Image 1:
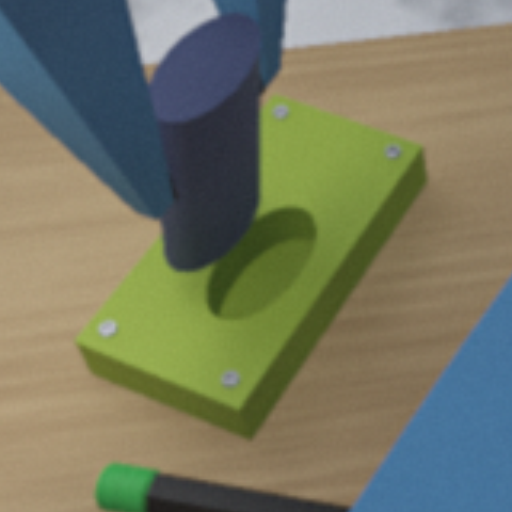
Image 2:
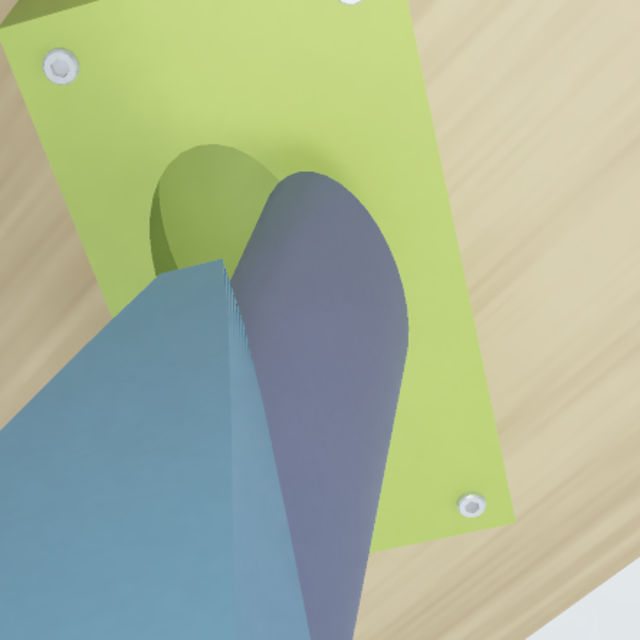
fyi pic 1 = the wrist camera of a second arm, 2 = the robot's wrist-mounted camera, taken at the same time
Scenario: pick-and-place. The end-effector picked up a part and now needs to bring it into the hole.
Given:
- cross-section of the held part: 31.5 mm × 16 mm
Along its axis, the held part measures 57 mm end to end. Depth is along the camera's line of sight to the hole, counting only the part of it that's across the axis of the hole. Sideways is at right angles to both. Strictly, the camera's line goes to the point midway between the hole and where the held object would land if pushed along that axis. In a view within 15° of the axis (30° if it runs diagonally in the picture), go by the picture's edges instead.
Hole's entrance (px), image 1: (262, 261)
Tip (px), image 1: (213, 220)
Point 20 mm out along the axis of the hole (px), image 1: (245, 208)
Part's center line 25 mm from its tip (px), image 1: (210, 158)
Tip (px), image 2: (334, 296)
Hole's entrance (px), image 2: (240, 278)
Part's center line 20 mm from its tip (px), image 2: (302, 401)
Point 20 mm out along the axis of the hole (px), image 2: (236, 366)
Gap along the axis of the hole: 10 mm
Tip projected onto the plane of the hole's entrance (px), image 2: (330, 257)
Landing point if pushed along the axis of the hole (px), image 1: (222, 245)
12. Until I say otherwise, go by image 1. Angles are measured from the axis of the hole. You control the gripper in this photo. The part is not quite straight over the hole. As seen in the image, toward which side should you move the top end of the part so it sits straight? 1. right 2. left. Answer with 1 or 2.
2
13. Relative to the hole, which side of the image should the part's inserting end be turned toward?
Right
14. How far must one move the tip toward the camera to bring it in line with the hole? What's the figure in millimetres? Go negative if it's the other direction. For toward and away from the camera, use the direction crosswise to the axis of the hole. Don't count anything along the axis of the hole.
8
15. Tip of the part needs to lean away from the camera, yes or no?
No
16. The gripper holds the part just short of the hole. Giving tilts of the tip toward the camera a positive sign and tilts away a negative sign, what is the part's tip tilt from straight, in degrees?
-9°
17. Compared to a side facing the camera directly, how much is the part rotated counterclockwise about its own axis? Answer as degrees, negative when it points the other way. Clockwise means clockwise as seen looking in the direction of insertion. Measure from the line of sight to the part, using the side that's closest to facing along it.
-35
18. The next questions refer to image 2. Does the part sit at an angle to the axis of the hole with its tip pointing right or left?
Right
